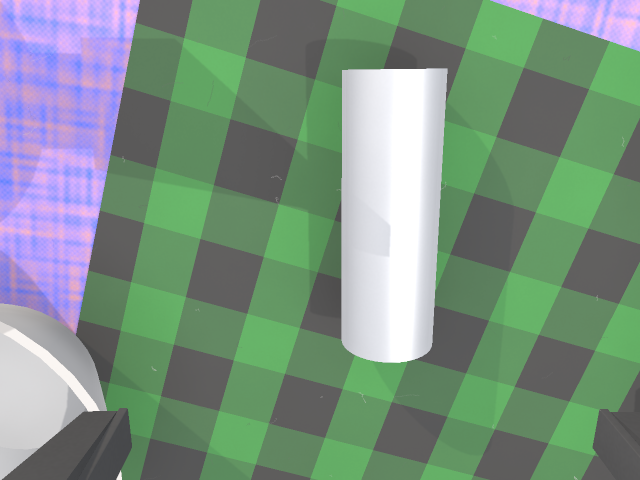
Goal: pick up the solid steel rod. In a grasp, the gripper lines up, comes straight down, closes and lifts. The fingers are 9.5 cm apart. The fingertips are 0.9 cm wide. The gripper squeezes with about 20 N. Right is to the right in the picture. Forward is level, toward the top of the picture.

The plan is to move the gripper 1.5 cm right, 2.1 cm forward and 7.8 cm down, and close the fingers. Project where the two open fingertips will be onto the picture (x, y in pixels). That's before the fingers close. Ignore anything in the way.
(246, 225) and (533, 226)

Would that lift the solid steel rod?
No.

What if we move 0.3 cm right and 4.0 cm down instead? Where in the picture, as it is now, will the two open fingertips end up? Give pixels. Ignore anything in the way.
(190, 336) and (536, 337)
